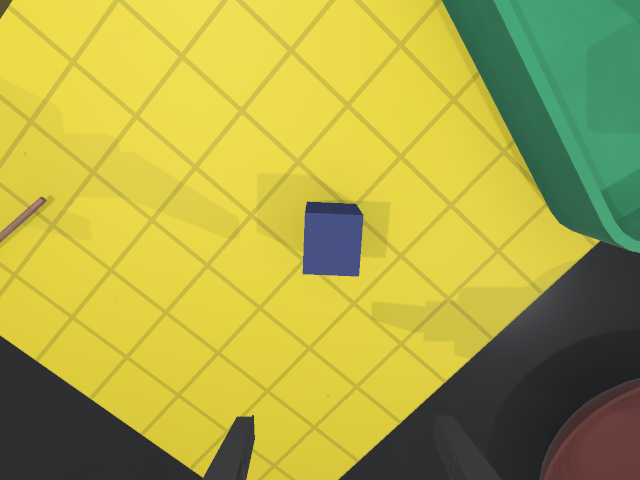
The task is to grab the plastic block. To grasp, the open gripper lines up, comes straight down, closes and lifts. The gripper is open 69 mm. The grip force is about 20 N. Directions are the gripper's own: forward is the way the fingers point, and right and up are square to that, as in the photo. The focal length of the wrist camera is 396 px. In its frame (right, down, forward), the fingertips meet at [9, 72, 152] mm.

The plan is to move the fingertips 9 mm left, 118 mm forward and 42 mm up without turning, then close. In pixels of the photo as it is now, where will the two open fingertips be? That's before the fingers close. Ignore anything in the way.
[265, 244] and [372, 244]

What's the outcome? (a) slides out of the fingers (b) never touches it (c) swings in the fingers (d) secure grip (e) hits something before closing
d

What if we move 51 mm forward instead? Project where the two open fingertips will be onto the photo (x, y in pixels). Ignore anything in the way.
[269, 357] and [405, 356]

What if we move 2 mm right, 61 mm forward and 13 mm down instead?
[277, 369] and [404, 369]
